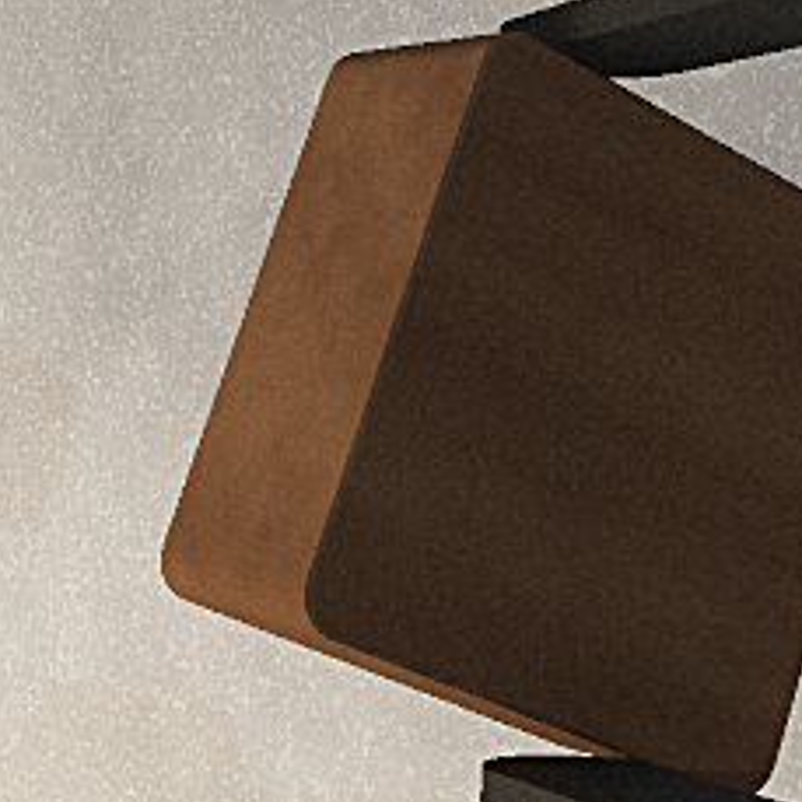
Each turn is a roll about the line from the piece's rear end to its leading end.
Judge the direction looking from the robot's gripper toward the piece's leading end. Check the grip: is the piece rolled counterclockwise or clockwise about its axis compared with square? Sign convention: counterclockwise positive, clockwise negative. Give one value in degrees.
-19
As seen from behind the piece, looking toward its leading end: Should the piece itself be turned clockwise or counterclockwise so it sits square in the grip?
Counterclockwise
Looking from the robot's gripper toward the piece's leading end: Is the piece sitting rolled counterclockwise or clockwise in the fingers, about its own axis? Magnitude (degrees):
Clockwise, 19 degrees
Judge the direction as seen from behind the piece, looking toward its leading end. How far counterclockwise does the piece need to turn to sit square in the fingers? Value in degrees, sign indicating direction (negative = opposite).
+19
